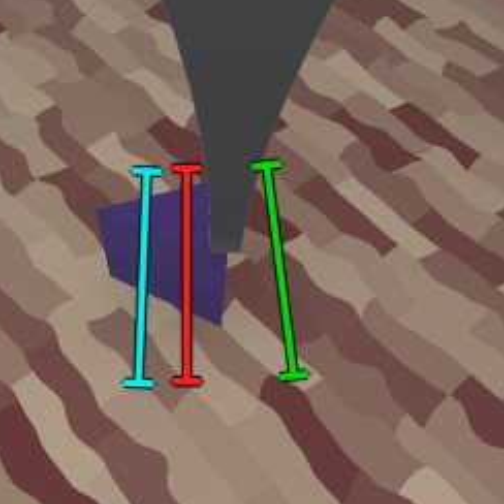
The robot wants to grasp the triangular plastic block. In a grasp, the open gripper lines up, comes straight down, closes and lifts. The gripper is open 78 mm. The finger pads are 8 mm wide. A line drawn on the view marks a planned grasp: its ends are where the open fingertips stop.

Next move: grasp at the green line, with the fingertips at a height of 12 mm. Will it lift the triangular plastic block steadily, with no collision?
No
